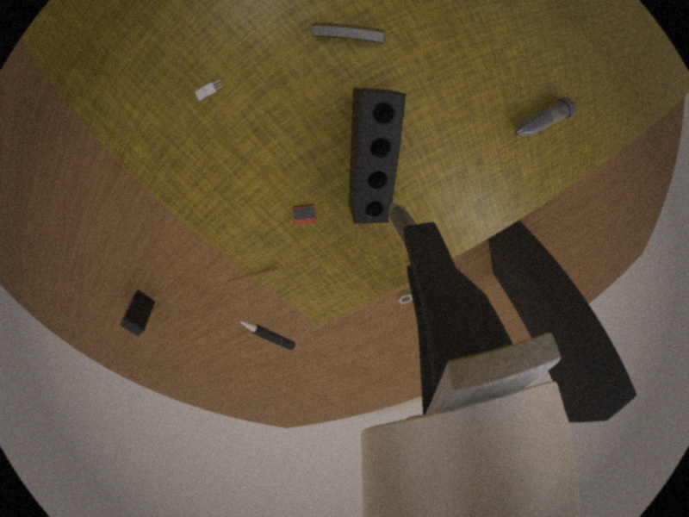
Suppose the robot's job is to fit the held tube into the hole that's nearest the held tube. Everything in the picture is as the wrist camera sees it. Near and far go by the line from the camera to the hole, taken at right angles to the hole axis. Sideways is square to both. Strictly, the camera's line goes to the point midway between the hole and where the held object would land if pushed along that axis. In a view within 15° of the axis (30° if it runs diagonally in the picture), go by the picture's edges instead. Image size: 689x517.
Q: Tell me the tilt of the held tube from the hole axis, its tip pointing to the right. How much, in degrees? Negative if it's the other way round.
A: -2
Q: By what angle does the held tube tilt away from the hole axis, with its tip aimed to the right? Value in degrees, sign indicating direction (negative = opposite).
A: -2
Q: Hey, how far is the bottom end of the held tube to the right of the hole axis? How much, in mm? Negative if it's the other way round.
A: 0
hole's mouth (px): [377, 180]
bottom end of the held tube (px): [392, 205]
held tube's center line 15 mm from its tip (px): [400, 217]
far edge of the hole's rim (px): [382, 188]
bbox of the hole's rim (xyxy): [368, 172, 387, 189]
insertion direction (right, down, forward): [-0.12, -0.67, 0.73]
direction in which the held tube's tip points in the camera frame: [-0.16, -0.66, 0.73]
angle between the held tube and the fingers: 10°
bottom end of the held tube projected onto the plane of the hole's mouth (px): [378, 181]
